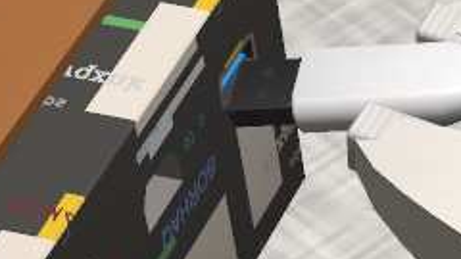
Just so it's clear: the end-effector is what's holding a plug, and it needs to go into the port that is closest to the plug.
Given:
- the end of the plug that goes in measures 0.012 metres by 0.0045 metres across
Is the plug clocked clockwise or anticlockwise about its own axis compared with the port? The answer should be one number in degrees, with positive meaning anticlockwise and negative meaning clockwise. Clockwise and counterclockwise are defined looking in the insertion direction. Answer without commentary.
7

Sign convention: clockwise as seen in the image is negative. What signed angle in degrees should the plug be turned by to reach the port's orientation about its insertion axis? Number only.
-7

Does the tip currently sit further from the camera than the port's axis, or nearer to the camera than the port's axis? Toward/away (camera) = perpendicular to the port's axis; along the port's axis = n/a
nearer

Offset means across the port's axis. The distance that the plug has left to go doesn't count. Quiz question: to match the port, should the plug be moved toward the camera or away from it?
Away from it

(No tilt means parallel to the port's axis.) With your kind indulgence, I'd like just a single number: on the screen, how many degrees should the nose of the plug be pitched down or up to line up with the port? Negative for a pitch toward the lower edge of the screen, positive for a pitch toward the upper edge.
+13°

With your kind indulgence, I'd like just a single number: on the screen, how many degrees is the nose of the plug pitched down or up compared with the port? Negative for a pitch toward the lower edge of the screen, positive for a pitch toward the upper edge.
-13°

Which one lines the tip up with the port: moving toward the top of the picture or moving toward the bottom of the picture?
up

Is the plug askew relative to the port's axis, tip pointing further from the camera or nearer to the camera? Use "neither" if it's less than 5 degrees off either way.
neither

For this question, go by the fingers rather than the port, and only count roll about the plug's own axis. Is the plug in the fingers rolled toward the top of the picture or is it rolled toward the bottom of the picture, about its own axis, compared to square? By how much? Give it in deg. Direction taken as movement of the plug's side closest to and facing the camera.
down, 6 degrees
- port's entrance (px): (237, 70)
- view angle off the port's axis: 67 degrees
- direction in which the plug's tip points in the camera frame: [-0.98, 0.04, 0.17]
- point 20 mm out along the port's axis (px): (344, 90)
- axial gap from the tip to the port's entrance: 1 mm
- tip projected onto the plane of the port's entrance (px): (230, 92)
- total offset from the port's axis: 4 mm
